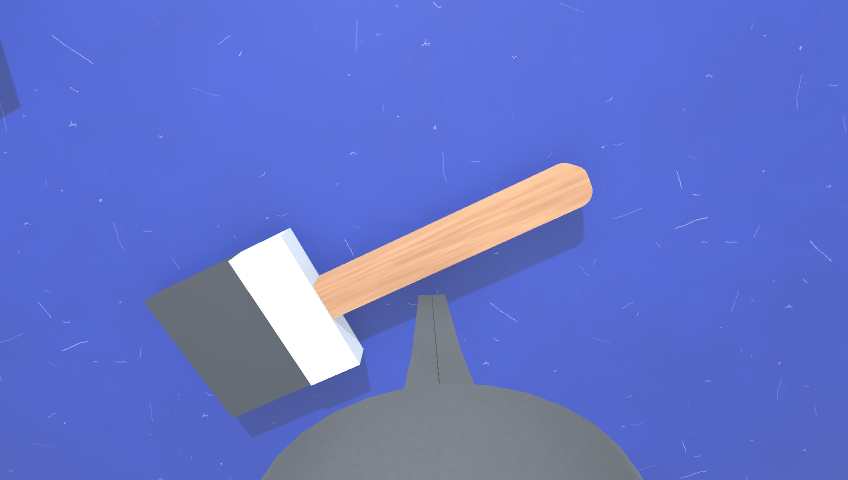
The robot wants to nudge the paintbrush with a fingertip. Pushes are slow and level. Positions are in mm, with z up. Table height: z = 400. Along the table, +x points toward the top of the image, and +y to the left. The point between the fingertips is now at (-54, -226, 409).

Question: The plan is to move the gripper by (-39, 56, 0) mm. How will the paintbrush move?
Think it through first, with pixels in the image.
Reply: The push goes from (431, 305) to (315, 378).
In the image, it goes mostly left.
The center of mass is at (322, 298).
The push's line passes below the center of mass.
Pushing left, below the center of mass, turns it clockwise.
Answer: It slides, and turns clockwise by about 20° (seen from above).
